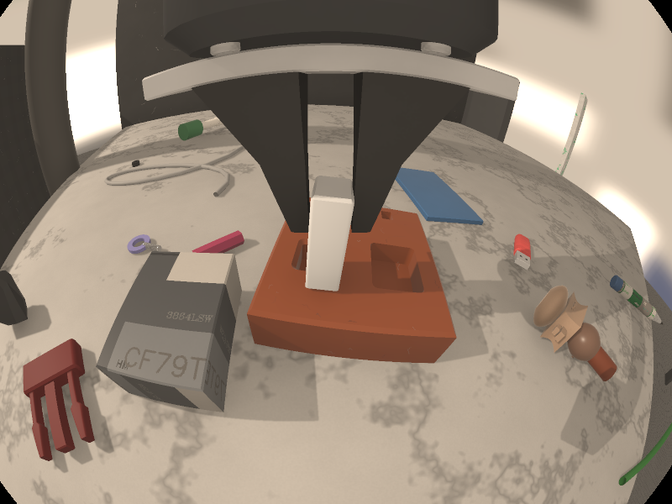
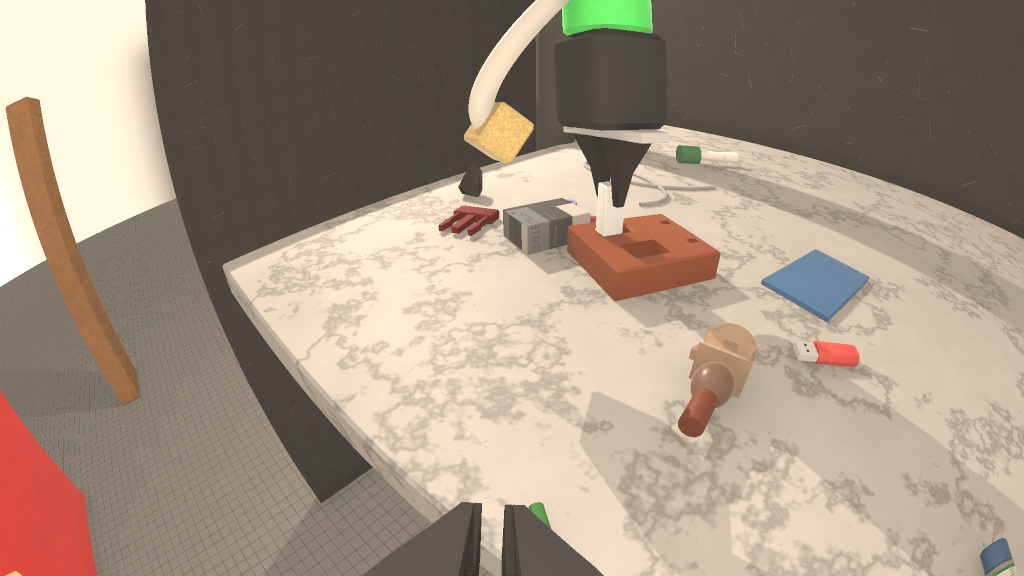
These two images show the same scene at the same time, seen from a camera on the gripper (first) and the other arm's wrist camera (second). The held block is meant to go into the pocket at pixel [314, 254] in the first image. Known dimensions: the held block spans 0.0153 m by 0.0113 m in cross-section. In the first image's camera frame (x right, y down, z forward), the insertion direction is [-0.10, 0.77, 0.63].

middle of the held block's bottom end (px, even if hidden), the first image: (323, 275)
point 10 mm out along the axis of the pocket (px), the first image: (316, 234)
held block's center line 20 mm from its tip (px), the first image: (328, 229)
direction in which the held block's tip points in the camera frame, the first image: [-0.10, 0.77, 0.63]
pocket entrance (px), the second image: (619, 228)
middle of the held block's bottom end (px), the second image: (608, 232)
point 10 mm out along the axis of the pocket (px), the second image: (620, 215)
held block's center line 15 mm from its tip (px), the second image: (610, 212)
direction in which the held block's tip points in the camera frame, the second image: [0.02, 0.87, 0.50]
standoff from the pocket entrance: 0.5 mm
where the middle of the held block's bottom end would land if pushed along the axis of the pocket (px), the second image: (608, 233)
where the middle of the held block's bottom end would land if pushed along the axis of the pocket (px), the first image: (322, 276)
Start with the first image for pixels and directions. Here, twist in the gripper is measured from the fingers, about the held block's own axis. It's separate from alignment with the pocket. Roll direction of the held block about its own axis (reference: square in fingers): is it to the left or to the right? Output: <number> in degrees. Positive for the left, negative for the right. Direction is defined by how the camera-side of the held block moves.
2
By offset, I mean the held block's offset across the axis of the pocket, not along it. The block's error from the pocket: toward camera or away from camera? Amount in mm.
Toward camera, 11.7 mm.
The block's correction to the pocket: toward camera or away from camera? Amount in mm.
Away from camera, 11.7 mm.
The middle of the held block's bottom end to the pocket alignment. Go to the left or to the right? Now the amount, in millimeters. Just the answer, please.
4.0 mm left
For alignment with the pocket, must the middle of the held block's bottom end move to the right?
no
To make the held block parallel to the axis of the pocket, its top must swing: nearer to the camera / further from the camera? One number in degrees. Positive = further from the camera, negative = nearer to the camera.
0
